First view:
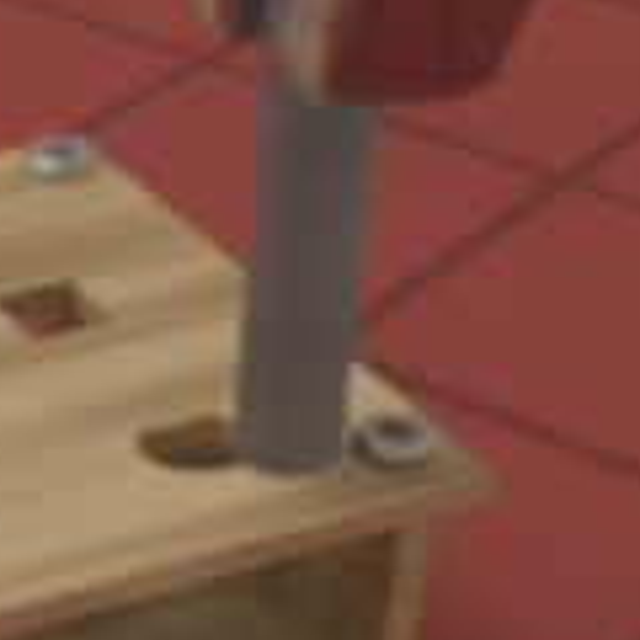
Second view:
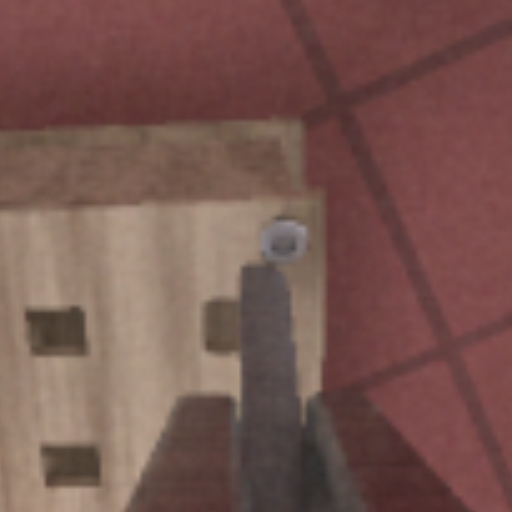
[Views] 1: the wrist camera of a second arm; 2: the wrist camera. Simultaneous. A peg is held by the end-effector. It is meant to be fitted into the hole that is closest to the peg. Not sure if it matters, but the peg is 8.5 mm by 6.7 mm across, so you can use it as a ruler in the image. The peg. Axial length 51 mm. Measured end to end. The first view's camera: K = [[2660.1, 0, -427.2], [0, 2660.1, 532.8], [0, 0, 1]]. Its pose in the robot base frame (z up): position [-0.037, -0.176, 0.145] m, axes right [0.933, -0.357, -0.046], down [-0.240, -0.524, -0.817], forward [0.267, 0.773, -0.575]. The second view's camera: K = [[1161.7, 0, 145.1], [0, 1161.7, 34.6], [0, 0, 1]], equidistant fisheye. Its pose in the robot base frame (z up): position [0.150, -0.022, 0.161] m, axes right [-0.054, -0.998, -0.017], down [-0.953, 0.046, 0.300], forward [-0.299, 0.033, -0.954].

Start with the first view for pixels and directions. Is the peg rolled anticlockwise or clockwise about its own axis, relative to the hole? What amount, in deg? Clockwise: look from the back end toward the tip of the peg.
clockwise, 2°
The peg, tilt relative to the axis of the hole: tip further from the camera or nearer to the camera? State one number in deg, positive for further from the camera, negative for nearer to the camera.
-2
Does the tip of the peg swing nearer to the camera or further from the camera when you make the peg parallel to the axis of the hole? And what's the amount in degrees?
further, 2°
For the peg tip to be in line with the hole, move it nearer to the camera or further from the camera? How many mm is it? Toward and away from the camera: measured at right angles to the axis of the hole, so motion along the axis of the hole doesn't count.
further, 0.5 mm
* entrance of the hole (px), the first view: (192, 439)
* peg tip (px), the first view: (286, 449)
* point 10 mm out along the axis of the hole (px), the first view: (203, 331)
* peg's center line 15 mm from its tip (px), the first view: (302, 279)
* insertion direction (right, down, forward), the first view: [0.05, 0.82, 0.57]
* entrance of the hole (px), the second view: (223, 326)
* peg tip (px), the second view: (257, 290)
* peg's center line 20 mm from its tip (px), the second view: (261, 376)
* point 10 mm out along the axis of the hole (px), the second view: (226, 368)
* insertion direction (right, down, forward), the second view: [0.02, -0.30, 0.95]
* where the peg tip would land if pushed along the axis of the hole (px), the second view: (257, 289)
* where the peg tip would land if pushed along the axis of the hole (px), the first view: (286, 452)
